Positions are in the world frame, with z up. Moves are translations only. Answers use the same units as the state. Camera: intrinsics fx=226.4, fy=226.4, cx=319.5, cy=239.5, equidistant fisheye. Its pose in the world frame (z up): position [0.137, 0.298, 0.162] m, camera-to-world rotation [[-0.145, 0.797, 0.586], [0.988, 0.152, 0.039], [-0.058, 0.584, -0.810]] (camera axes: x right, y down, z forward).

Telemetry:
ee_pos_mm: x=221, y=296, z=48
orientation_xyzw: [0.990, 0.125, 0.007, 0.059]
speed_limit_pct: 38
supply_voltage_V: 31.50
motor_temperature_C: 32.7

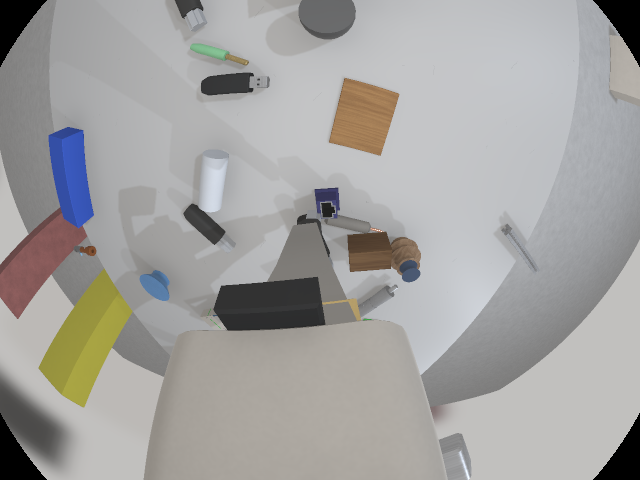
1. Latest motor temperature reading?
32.7 C
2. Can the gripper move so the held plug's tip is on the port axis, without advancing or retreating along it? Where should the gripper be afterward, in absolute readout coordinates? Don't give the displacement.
x=214, y=305, z=48
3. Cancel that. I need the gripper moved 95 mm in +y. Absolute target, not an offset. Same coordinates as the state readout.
x=221, y=391, z=48
